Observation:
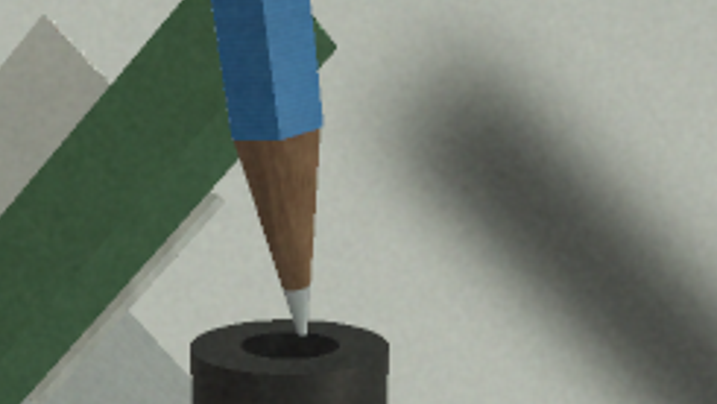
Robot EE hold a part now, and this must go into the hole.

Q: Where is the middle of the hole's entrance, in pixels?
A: [289, 344]

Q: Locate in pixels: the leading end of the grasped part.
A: [302, 333]

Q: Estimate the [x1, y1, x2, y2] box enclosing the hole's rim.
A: [240, 331, 339, 359]

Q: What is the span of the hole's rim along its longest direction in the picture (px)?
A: 99

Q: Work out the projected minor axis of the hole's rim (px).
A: 27

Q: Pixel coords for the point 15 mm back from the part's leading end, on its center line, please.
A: [282, 179]

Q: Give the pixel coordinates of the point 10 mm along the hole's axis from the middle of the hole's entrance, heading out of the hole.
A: [289, 242]

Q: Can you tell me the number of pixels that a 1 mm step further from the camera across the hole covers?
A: 2.8

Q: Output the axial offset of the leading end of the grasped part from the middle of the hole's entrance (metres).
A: 0.001

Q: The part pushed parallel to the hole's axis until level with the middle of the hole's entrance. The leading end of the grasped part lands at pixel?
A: [302, 347]

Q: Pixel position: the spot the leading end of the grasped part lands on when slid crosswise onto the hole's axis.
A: [289, 330]

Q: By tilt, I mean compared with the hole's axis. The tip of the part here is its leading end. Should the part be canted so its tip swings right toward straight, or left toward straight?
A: Left

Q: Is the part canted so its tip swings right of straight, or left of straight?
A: Right

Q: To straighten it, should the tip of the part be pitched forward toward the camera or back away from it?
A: The tip should be pitched forward toward the camera.

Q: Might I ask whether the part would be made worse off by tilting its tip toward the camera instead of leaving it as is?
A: No

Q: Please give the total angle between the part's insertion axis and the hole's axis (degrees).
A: 10
